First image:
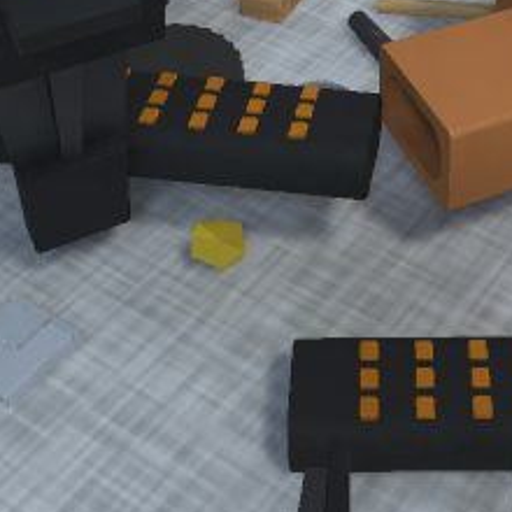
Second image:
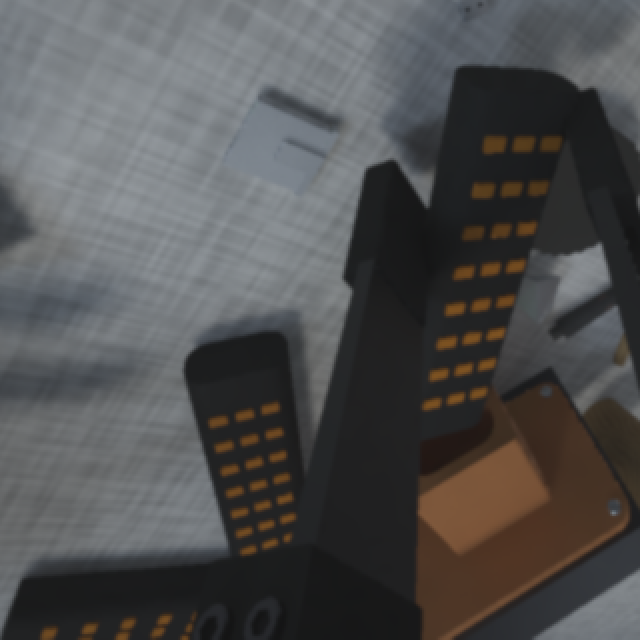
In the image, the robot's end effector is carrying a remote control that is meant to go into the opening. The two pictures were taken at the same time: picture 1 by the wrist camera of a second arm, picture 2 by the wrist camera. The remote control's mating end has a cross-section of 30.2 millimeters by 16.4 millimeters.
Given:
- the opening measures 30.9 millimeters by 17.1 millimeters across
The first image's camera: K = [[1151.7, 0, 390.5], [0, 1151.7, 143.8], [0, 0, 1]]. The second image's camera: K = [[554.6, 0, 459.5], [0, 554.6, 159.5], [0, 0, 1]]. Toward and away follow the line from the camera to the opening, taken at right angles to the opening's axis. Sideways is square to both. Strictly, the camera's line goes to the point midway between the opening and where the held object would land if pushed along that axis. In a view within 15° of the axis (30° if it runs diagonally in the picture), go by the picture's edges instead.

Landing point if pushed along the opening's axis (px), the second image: x=447, y=428
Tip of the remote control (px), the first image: x=374, y=146
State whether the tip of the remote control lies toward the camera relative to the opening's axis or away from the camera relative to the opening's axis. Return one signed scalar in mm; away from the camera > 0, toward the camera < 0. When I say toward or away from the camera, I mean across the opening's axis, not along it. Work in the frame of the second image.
2.3
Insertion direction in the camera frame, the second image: [0.34, 0.75, 0.56]
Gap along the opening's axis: 10.5 mm
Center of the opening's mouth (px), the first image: x=412, y=126
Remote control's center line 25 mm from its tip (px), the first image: x=272, y=136
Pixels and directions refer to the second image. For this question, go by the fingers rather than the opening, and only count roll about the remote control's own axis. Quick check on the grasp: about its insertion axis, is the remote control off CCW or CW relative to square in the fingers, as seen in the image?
CCW
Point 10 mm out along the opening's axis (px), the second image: x=438, y=420
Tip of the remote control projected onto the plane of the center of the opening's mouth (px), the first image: x=412, y=134
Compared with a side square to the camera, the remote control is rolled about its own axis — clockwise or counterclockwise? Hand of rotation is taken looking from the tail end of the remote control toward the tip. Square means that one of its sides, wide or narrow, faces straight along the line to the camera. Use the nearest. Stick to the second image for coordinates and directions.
Counterclockwise
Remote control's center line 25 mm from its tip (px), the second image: x=449, y=356
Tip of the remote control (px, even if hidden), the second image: x=435, y=413
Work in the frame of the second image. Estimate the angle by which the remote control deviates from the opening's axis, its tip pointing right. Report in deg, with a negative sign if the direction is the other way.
-31
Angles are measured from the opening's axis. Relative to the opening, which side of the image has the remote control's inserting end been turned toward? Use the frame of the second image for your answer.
Left
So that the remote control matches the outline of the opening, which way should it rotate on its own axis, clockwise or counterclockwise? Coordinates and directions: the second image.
Clockwise
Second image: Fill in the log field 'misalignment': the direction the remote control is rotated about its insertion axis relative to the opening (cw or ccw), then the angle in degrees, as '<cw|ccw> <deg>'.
ccw 3
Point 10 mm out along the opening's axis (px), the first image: x=375, y=138
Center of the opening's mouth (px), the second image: x=449, y=435
